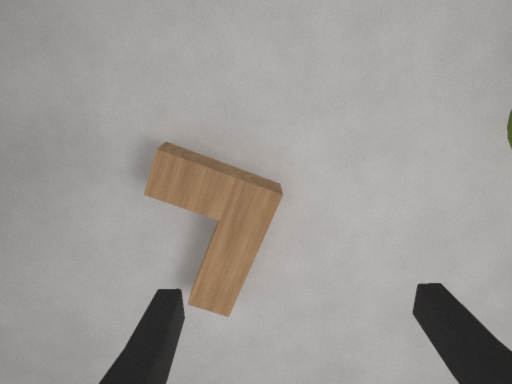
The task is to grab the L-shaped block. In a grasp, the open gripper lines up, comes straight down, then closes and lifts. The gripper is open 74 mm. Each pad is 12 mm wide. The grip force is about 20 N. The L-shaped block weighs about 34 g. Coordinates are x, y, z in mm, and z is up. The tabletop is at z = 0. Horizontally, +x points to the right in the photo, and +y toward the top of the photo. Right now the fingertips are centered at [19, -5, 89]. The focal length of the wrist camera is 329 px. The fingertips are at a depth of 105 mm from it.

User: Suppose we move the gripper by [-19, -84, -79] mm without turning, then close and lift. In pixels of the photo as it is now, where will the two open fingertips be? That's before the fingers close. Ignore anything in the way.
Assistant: [189, 329] and [305, 326]

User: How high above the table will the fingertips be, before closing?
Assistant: 9 mm

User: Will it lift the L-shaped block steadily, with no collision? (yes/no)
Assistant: no

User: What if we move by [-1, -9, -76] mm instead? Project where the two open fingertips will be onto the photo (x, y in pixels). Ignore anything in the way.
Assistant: [211, 224] and [346, 221]

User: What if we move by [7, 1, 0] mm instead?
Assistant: [204, 302] and [436, 297]
